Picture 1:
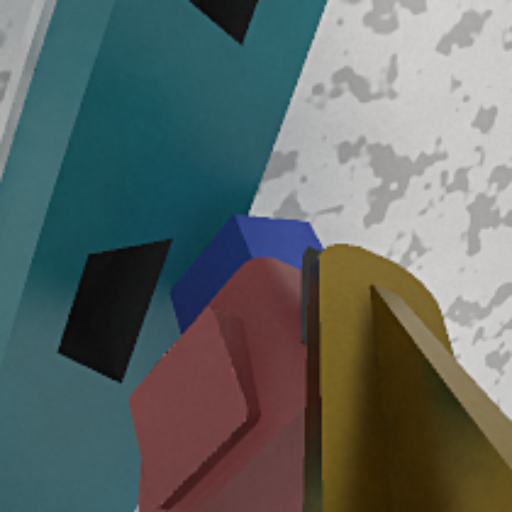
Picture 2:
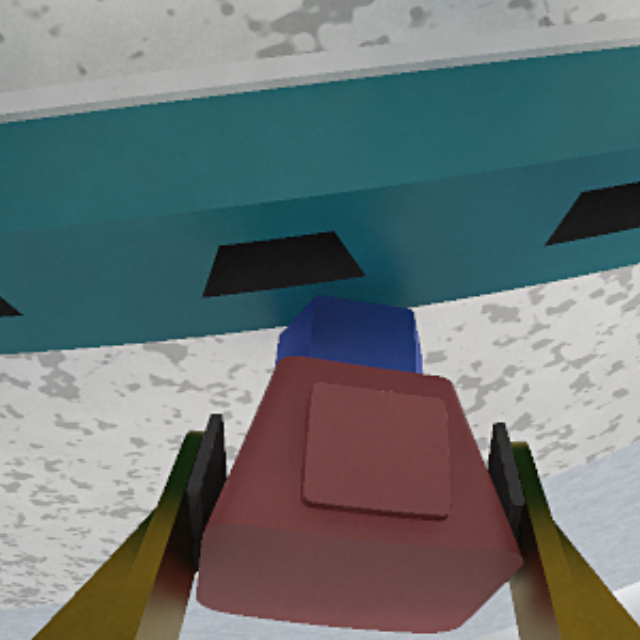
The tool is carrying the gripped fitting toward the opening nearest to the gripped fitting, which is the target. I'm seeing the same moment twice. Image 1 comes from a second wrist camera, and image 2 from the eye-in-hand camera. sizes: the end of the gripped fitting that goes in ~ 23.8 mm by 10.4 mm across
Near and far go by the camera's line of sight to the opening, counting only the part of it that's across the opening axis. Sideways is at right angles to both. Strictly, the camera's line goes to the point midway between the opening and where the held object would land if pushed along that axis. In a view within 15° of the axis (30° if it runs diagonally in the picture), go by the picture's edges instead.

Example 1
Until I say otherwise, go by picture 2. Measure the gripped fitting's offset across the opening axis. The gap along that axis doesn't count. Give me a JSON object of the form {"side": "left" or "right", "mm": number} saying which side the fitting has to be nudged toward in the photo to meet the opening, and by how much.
{"side": "left", "mm": 10.1}
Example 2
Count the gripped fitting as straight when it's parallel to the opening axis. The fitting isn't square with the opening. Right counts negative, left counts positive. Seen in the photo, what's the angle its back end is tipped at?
11°
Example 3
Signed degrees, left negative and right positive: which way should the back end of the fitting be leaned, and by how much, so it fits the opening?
+11°
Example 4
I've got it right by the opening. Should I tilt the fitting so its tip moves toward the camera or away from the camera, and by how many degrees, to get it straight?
Tip toward the camera, 7°
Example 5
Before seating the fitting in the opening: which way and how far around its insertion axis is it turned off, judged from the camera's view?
clockwise 13°
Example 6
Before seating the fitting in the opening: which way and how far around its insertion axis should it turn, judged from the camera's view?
counterclockwise 13°
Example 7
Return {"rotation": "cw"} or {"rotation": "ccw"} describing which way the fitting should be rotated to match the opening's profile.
{"rotation": "ccw"}
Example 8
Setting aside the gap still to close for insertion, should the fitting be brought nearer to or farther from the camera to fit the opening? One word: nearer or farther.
nearer
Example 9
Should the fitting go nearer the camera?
Yes
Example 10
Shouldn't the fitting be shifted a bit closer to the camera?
Yes
